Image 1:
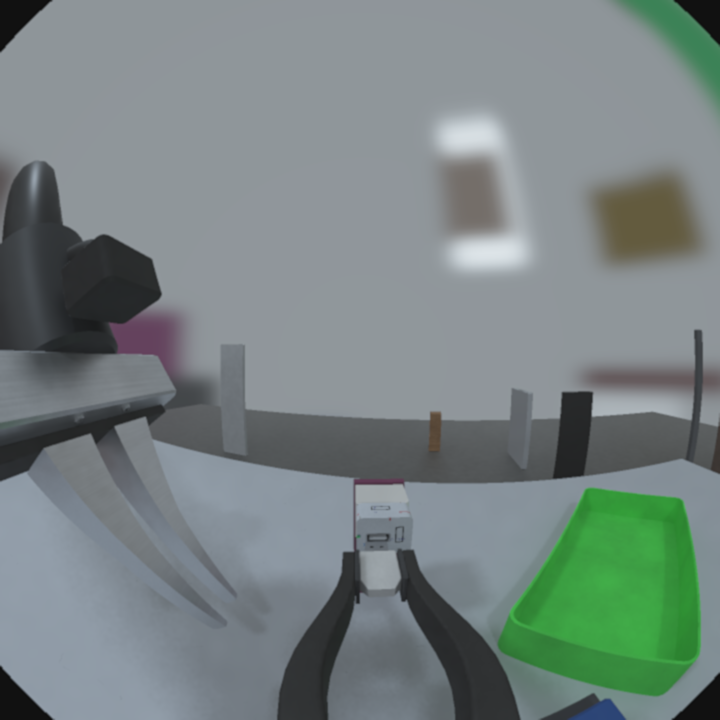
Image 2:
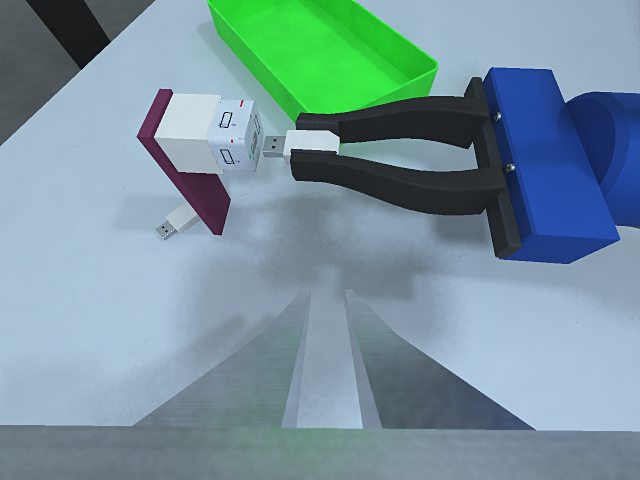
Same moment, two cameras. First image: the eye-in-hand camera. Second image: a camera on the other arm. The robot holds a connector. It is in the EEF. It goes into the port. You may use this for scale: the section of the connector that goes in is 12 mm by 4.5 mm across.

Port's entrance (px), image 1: (378, 538)
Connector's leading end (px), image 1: (375, 544)
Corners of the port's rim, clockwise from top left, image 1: (367, 534), (389, 534), (389, 541), (366, 541)
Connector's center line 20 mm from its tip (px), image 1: (378, 565)
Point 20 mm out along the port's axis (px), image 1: (380, 558)
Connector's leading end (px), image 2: (265, 146)
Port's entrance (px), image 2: (254, 143)
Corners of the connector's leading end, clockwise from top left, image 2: (265, 135), (267, 141), (264, 157), (262, 151)
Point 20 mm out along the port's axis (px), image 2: (289, 144)
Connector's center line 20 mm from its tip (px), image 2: (300, 147)
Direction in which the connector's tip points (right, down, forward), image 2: [-1.00, -0.05, 0.08]
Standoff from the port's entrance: 6.3 mm
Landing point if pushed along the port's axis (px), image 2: (253, 145)
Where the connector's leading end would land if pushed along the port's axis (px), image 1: (375, 538)
